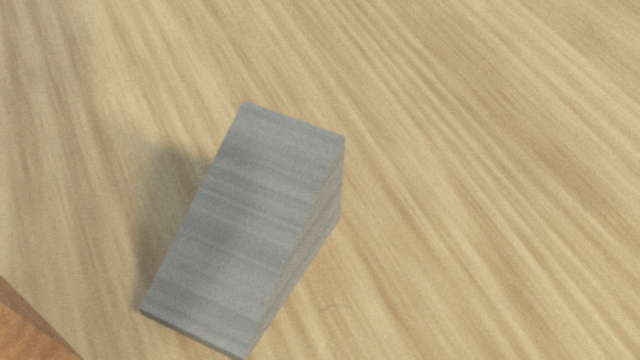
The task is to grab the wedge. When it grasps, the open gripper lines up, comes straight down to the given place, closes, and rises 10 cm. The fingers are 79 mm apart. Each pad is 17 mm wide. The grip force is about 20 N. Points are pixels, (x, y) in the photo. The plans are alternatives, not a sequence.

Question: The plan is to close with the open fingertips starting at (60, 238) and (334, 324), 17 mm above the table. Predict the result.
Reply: The fingers miss it, and close on air.

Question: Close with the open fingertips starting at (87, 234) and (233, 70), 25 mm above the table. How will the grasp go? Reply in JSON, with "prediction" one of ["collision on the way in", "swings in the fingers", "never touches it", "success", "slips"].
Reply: {"prediction": "never touches it"}

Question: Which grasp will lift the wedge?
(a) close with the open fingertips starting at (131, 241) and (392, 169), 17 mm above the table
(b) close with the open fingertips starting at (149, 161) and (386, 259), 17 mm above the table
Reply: (b)
